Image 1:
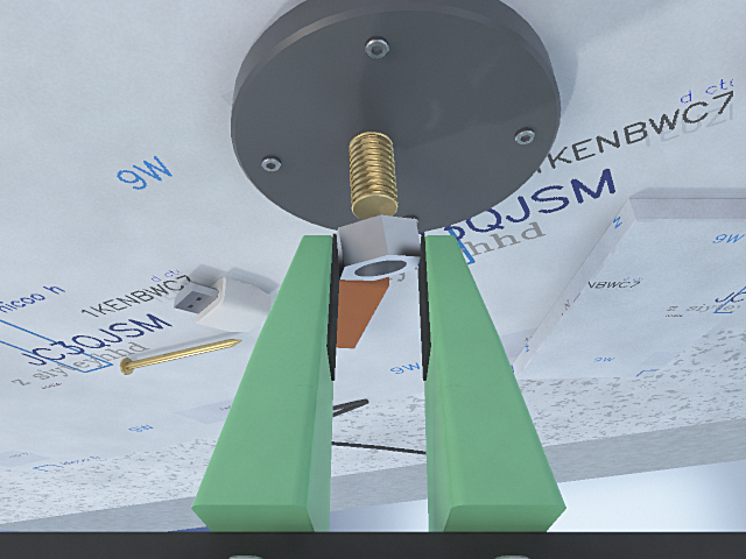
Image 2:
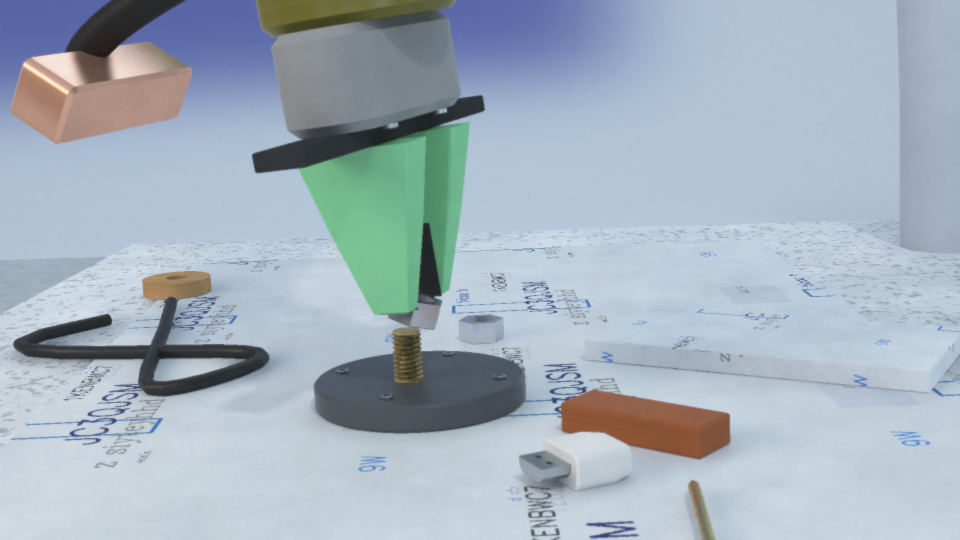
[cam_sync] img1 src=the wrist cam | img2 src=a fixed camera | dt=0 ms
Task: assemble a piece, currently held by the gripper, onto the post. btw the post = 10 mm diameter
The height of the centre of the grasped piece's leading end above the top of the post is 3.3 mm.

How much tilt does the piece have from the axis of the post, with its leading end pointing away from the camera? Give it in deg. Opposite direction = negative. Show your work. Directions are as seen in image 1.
If it were straight, the piece would be seen about 56° from end-on
It's seen about 71° from end-on
Its tail end leans 71 - 56 = 15° away from the camera, so its leading end points toward the camera
Answer: -15
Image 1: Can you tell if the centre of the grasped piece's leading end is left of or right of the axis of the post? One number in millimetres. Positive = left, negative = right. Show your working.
Leading end at (373, 229), post at (374, 209)
Gap along the axis ≈ 3.3 mm
Pushed straight on, it lands at (372, 216)
Its miss has a component of 2.5 px left
Scale that way ≈ 4.78 px/mm
Offset = 2.5 / 4.78 = 0.5 mm
Answer: +0.5
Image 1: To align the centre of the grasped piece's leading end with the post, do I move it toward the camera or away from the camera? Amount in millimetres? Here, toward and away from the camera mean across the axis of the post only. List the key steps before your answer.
Image 1: leading end at (373, 229), post at (374, 209)
Image 2: leading end at (412, 321), post at (406, 330)
Let g be the gap along the axis, d the offset away from image 1's camera, and s the offset to the right in image 1
s ≈ -0.5 mm
In image 1 it looks 4.3 mm out along the axis: 0.81 g + 0.59 d = 4.3
In image 2 it looks 2.2 mm across the axis (right is positive): 0.89 d + 0.46 s = 2.2
Solving: g = 3.3 mm, d = 2.7 mm
Answer: toward, 2.7 mm
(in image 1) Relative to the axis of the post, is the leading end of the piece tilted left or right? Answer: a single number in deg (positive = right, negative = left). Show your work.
Leading end at (373, 229)
10 mm back along its center line: (381, 275)
If it were straight, that would be at (375, 271)
The difference has a component of 5.8 px right
At about 4.94 px/mm, that's 5.8 / 4.94 = 1.2 mm
Its tail end leans asin(1.2 / 10) = 7° that way, so its leading end points left
Answer: -7
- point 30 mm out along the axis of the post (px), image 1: (382, 342)
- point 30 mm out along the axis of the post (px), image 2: (401, 242)
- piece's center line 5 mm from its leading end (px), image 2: (415, 307)
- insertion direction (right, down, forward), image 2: [0.04, 0.98, 0.19]
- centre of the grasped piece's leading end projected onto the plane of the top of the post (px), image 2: (412, 330)
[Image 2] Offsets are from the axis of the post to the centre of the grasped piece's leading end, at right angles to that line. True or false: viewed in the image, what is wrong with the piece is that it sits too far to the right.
True
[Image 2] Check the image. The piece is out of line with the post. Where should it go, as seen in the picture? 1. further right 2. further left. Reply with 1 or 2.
2
